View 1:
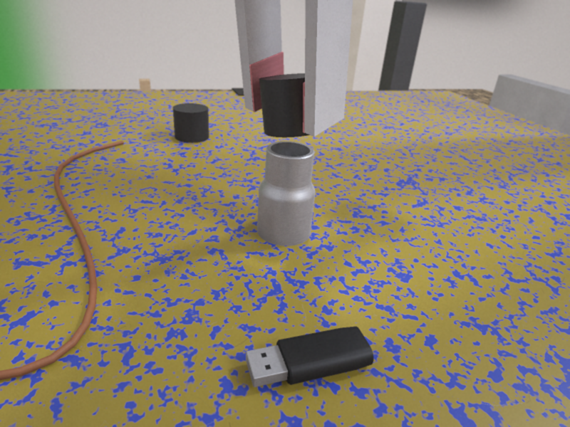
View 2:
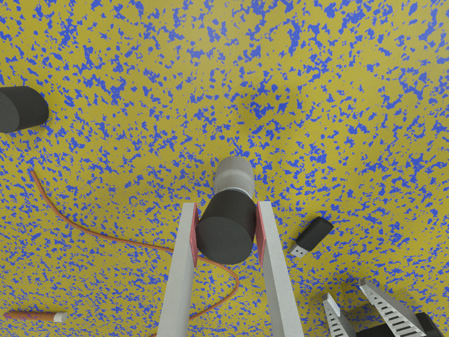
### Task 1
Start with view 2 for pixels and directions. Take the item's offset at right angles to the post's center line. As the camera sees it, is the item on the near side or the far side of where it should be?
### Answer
the near side

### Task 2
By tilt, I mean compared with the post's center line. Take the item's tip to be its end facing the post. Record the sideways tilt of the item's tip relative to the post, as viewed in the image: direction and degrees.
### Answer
Right, 10°

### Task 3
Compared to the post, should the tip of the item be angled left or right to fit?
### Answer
Left.
